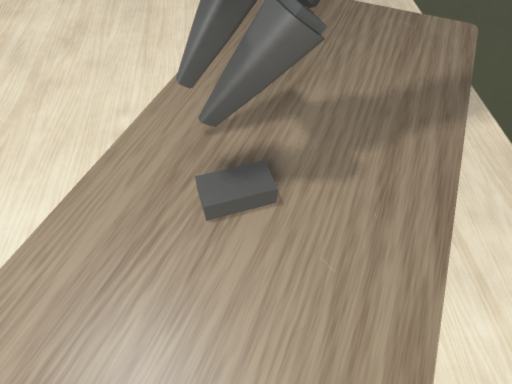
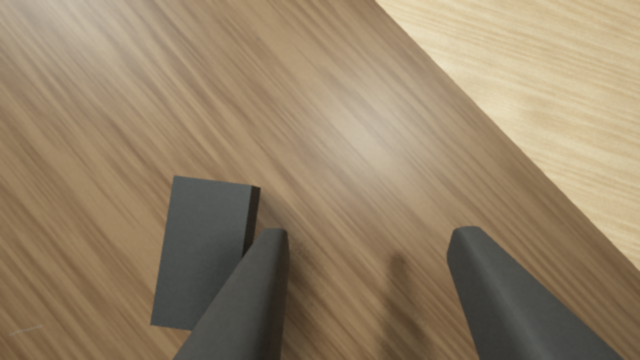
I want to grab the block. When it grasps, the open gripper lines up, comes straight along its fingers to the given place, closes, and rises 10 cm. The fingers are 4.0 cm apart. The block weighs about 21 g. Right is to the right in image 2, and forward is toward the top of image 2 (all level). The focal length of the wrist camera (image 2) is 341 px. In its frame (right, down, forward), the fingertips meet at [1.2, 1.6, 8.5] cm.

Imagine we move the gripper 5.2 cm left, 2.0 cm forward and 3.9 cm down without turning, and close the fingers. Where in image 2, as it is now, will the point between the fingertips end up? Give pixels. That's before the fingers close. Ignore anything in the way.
[214, 176]

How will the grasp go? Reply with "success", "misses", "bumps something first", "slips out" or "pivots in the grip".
success

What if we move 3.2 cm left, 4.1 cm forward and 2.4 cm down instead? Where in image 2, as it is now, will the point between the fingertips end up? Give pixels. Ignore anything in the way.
[262, 110]

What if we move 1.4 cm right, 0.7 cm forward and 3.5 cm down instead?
[397, 213]

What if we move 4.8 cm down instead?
[354, 230]

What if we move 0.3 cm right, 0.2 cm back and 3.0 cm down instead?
[366, 241]

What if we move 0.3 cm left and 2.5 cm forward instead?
[357, 146]
